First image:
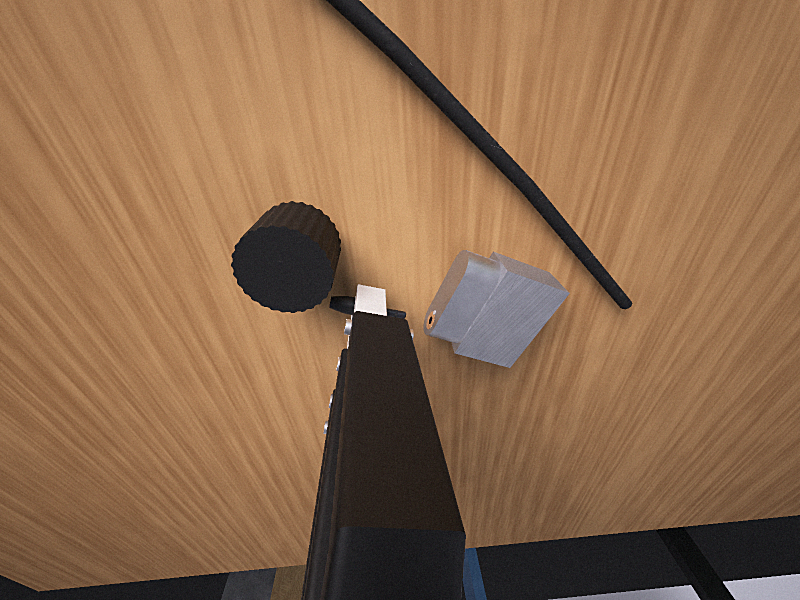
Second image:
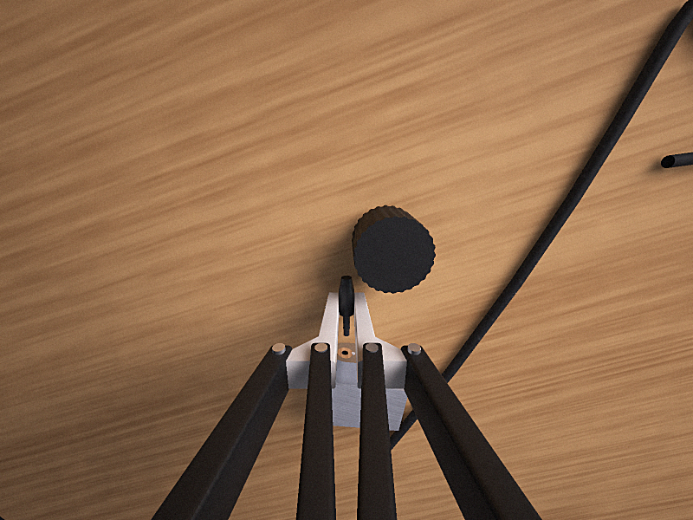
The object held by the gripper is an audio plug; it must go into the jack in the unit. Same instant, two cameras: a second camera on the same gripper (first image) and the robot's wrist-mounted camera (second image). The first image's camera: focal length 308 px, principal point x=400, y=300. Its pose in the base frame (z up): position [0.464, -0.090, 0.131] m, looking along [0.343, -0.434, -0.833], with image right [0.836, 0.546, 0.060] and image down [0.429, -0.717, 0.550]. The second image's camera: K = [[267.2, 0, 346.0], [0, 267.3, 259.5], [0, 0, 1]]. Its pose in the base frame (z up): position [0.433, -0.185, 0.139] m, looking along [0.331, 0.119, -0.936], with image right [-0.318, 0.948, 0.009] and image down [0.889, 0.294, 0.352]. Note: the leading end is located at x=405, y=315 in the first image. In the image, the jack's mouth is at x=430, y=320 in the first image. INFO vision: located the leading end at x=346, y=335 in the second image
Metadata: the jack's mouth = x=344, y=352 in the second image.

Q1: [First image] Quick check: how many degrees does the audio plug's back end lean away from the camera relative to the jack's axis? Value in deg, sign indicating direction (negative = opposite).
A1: 4

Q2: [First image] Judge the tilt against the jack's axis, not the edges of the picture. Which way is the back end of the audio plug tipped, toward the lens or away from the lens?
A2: Away from the lens

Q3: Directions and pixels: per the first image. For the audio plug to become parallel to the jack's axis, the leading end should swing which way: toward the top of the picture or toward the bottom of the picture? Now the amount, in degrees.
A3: Down, 6 degrees

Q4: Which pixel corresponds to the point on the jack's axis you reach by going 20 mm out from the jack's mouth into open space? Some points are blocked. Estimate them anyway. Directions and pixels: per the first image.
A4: x=390, y=308

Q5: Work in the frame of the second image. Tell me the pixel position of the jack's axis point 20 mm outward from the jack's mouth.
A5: x=349, y=322

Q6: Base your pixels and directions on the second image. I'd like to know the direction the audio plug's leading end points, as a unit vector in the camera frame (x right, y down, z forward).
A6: [0.00, 0.94, 0.35]

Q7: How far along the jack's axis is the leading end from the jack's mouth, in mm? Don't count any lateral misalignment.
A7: 13 mm

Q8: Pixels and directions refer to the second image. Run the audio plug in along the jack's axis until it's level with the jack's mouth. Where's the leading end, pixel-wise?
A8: x=343, y=353

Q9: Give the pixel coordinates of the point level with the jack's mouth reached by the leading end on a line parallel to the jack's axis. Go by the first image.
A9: x=430, y=322
